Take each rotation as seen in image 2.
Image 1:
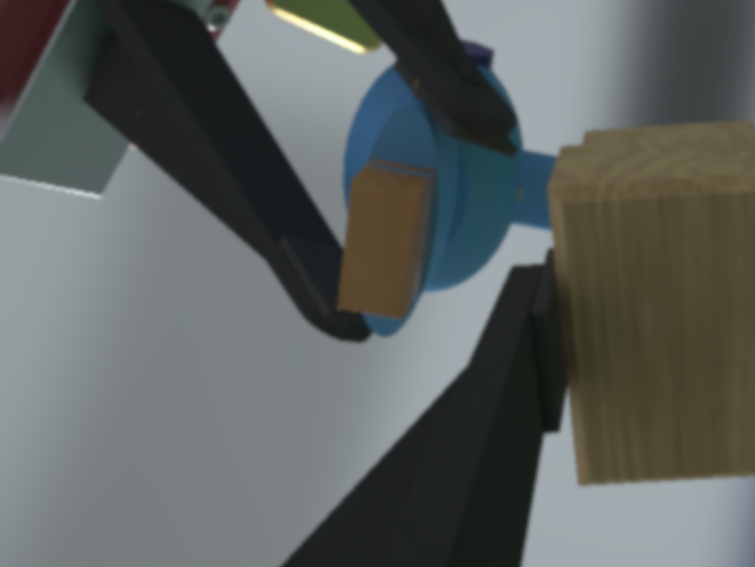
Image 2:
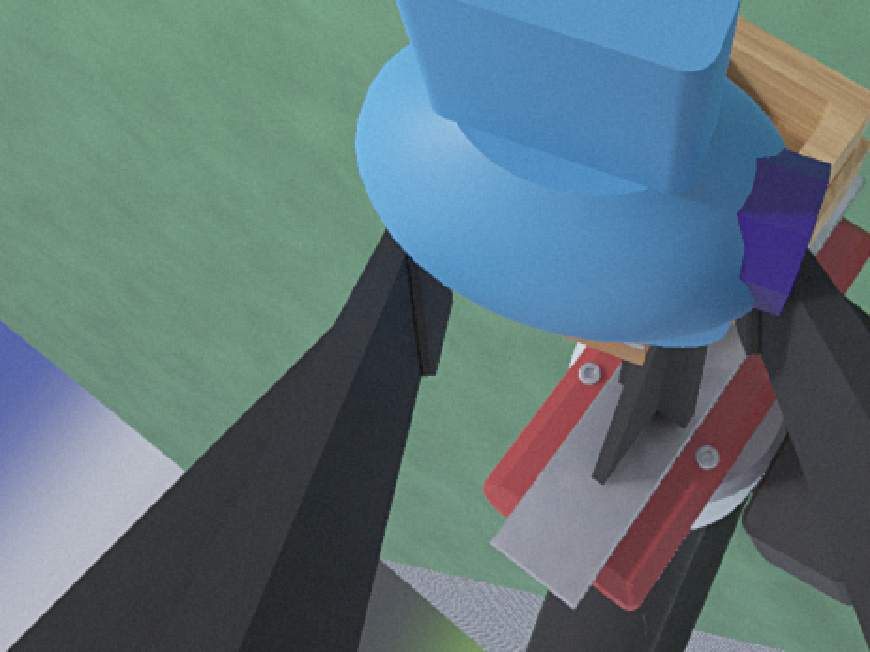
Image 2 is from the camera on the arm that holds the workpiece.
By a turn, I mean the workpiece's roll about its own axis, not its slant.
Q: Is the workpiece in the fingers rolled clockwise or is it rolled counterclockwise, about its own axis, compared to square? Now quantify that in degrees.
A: 25° clockwise
